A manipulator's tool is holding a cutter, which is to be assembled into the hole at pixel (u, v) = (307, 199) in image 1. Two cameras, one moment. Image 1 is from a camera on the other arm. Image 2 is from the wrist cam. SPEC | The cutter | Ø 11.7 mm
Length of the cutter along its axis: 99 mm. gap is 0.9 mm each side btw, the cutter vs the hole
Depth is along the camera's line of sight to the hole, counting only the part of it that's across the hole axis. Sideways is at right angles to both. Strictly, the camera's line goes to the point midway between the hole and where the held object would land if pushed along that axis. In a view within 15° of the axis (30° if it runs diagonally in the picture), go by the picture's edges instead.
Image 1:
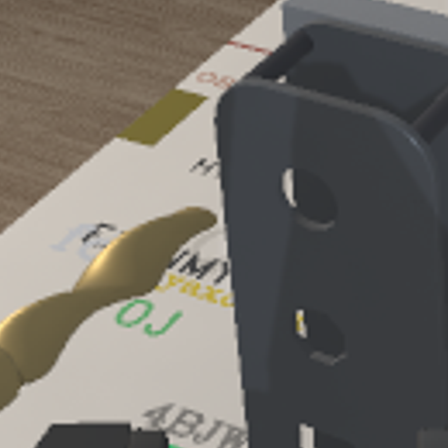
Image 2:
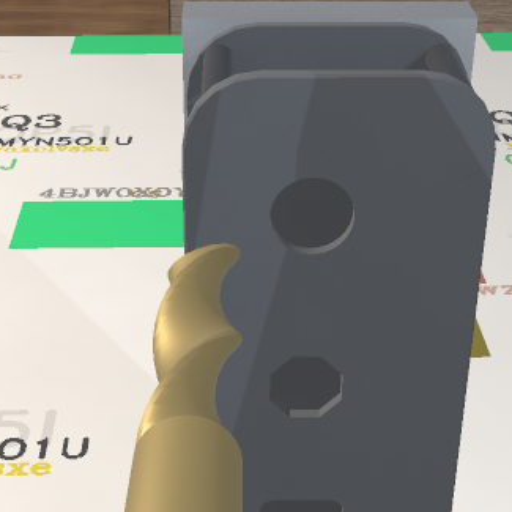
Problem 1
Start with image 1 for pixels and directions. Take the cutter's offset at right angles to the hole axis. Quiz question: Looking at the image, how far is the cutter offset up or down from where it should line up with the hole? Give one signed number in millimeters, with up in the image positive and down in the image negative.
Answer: +12.0 mm

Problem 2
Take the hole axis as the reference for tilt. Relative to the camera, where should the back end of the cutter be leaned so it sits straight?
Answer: Away from the camera

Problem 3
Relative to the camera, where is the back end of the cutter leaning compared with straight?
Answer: Toward the camera

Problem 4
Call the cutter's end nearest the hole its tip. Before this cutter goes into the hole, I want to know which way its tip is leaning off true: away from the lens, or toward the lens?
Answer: Away from the lens

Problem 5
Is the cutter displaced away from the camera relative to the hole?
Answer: Yes

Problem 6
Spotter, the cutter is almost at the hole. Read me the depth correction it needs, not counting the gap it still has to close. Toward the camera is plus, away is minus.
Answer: +12.0 mm

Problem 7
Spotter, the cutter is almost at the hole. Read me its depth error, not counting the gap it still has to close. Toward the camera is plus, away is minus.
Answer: -12.0 mm

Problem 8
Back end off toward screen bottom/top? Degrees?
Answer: Toward screen top, 4°
